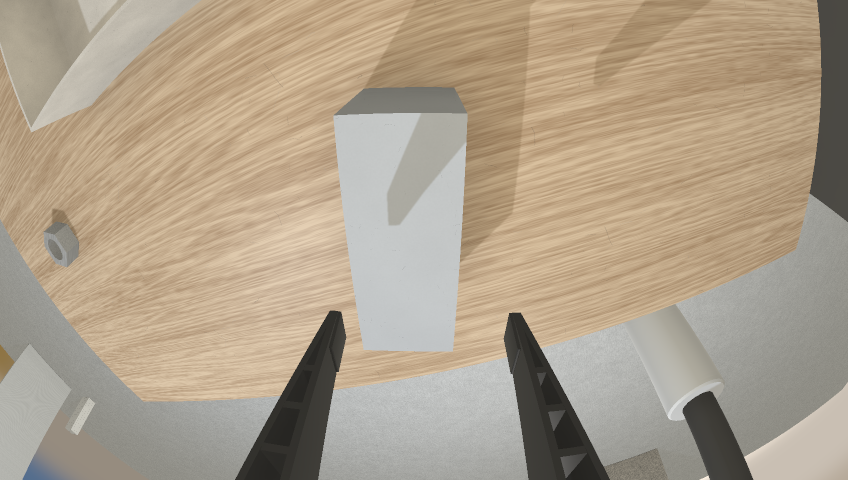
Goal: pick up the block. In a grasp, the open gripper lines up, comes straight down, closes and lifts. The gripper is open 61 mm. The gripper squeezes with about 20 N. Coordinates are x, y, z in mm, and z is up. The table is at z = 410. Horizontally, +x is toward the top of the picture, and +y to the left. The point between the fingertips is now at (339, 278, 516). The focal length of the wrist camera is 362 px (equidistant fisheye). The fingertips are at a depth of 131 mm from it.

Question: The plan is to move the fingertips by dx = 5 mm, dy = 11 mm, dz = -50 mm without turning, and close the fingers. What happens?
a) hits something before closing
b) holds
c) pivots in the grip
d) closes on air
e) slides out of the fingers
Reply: b

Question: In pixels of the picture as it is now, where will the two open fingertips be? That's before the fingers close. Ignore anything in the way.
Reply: (339, 241) and (466, 242)

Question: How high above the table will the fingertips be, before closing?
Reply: 56 mm
